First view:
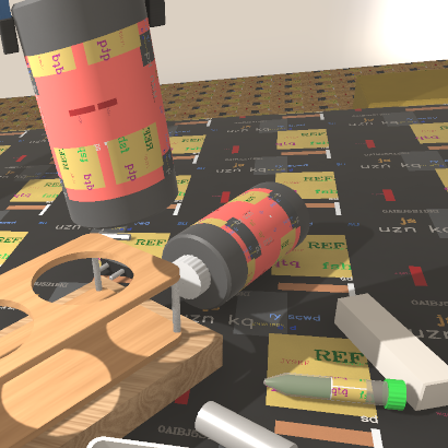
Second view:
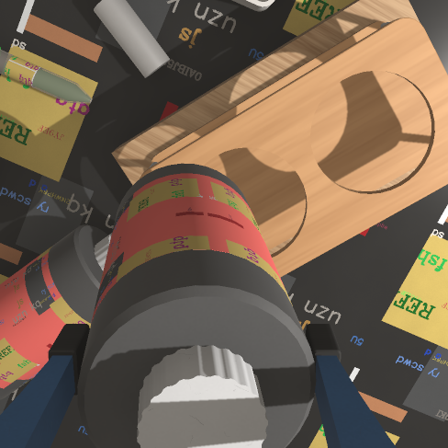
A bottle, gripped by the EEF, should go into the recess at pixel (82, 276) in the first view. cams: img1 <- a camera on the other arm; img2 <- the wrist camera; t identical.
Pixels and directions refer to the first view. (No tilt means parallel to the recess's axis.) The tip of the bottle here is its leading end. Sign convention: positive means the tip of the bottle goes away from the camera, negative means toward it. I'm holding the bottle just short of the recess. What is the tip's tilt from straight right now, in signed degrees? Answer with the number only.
-3
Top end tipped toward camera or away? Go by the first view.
away
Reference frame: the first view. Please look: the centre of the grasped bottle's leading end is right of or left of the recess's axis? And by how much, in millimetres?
30.5 mm right
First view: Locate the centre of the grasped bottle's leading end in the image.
[124, 205]
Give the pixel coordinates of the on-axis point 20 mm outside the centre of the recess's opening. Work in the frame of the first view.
[78, 248]
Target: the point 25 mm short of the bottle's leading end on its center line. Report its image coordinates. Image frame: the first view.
[114, 165]
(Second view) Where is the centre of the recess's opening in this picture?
[246, 206]
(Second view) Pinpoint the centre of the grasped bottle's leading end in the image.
[184, 228]
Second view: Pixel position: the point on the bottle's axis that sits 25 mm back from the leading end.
[186, 250]
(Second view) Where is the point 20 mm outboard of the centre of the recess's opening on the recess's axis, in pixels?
[247, 218]
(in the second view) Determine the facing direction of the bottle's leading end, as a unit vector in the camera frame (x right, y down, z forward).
[-0.12, -0.29, 0.95]
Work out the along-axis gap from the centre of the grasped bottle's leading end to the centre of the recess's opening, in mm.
43.6
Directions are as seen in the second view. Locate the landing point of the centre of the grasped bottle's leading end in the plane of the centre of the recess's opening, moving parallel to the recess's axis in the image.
[191, 201]
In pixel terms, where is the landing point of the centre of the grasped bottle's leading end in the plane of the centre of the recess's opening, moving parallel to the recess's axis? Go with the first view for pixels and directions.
[130, 269]
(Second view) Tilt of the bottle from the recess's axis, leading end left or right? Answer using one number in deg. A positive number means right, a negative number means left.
-7
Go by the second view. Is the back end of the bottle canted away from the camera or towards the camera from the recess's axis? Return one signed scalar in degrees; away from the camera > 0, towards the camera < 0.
3
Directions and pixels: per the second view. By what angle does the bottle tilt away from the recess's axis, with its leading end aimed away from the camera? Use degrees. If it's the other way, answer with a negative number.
-3
